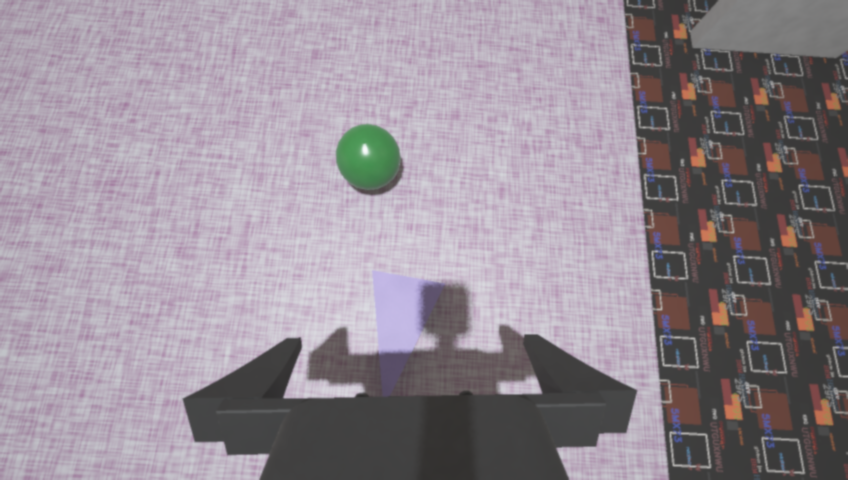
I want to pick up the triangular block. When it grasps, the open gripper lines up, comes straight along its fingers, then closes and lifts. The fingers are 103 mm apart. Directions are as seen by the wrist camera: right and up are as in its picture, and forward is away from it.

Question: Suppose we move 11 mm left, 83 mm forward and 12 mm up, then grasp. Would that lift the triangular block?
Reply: No

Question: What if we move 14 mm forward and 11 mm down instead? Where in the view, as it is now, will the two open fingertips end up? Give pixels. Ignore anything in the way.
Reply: (311, 356) and (516, 353)

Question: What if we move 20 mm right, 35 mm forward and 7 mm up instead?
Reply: (359, 312) and (542, 310)

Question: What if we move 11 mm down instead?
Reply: (301, 365) and (523, 362)

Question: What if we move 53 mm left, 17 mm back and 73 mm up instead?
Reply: (160, 176) and (409, 176)
